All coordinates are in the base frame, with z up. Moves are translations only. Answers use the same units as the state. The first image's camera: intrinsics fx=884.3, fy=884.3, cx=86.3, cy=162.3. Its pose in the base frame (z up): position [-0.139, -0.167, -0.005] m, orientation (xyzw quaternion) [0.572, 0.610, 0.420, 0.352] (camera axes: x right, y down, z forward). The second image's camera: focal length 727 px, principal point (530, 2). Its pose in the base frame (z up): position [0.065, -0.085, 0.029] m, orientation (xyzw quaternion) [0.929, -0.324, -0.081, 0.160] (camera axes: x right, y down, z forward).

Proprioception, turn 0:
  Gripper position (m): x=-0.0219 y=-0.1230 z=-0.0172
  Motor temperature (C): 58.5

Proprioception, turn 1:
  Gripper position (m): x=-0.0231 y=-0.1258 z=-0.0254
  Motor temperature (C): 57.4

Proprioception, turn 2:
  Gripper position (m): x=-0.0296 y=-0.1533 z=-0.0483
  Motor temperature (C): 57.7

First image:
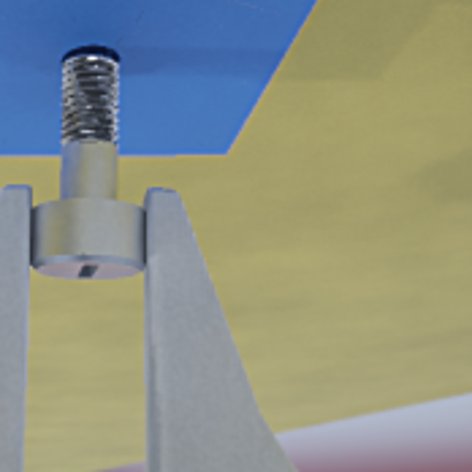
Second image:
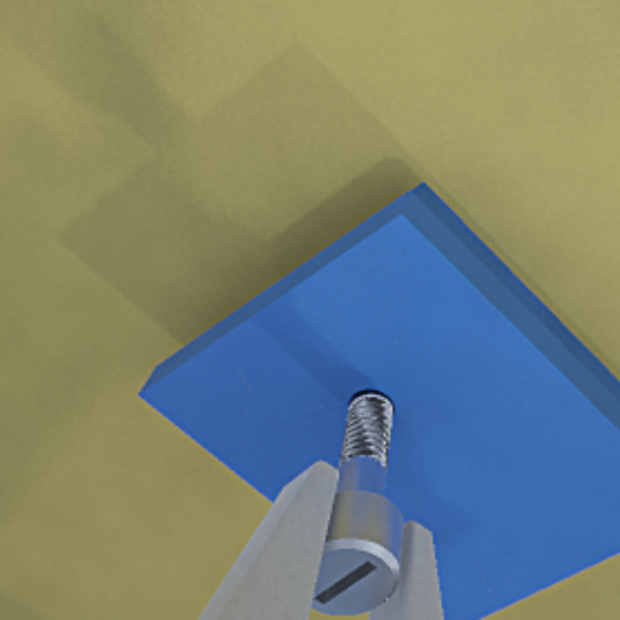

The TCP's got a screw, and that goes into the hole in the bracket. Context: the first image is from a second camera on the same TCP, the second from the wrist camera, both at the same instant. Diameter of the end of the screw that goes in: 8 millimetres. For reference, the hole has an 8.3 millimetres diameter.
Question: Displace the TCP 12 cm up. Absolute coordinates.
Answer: x=-0.0296 y=-0.1533 z=0.0717
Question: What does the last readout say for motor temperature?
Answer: 57.7 C
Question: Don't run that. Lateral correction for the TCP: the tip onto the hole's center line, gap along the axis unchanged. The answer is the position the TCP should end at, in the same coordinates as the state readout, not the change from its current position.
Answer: x=-0.0297 y=-0.1532 z=-0.0483
